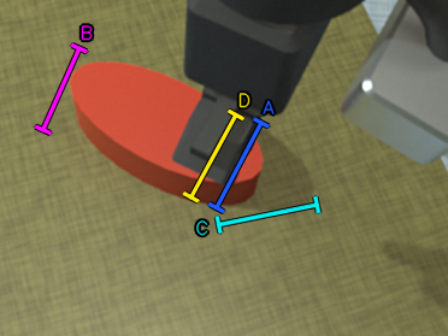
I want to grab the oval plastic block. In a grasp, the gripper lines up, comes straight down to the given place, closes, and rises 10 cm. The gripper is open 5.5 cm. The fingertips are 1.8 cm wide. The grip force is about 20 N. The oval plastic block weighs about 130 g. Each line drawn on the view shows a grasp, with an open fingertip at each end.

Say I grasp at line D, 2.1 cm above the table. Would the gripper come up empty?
No
